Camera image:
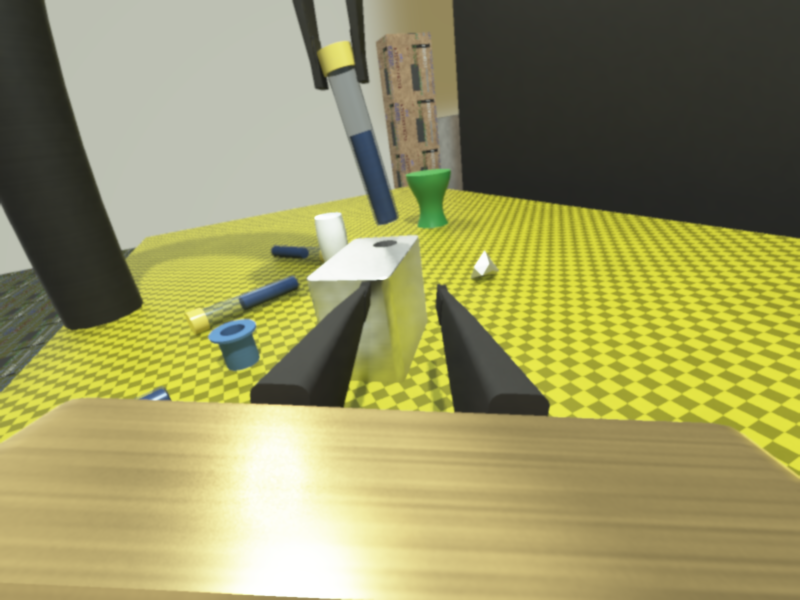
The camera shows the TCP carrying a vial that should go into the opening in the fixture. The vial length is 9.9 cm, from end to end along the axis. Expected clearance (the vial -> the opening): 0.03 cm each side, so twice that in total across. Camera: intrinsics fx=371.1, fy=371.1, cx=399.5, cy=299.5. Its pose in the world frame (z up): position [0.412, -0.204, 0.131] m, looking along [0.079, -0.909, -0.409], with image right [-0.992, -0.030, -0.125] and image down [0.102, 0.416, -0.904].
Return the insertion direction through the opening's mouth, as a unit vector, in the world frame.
[0.00, 0.00, -1.00]

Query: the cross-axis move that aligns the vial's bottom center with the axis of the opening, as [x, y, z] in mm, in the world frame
[3.8, 2.8, 0.0]

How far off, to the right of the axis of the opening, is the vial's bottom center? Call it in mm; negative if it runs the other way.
+4.0

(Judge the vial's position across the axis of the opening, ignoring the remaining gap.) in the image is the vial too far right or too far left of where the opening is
too far right

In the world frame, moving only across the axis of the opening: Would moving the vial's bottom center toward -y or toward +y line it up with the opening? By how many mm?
Unclear from this view: probably between 4.0 mm -y and 6.0 mm +y. I'd look again from closer, or from another side.

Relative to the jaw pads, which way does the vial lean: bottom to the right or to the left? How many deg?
9° right

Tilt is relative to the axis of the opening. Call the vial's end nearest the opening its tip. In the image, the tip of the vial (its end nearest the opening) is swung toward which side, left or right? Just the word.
right

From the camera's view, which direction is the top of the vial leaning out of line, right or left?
Left

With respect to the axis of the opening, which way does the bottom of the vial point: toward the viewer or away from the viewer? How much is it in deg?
1° toward

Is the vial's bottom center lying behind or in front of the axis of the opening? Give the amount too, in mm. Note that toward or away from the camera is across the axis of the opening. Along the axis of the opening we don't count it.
Unclear from this view: probably between 7.0 mm in front and 4.0 mm behind. I'd look again from closer, or from another side.
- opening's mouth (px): (384, 243)
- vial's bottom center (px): (387, 221)
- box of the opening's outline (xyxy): [372, 240, 397, 247]
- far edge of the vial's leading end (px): (387, 219)
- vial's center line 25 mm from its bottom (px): (375, 183)
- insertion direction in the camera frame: [0.13, 0.90, 0.41]
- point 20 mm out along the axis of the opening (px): (380, 213)
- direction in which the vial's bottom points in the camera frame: [0.29, 0.88, 0.39]
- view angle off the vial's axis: 79°
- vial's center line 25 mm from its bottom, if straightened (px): (382, 181)
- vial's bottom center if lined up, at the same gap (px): (381, 223)
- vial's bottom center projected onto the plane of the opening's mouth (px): (390, 241)
